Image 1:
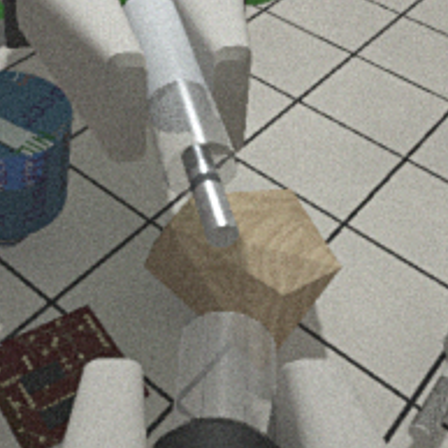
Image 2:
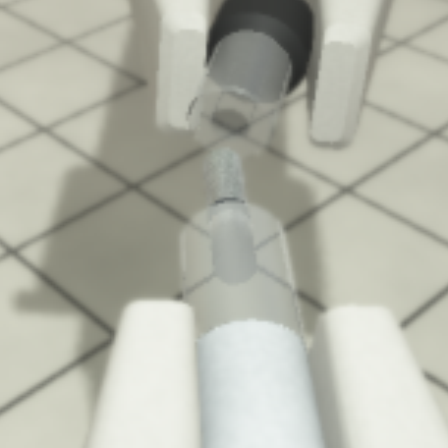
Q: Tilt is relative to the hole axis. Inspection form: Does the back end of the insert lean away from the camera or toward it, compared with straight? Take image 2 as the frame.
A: The back end leans 4° toward the camera.

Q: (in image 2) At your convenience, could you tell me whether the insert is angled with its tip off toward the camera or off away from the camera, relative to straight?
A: Away

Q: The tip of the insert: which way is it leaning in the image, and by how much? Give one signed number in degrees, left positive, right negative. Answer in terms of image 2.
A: 16°

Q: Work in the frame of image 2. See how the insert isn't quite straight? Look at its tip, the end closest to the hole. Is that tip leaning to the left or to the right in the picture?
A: Left

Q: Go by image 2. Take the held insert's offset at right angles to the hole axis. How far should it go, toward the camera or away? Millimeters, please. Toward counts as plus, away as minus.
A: -3.7 mm

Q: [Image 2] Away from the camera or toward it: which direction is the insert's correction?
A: Away from the camera.
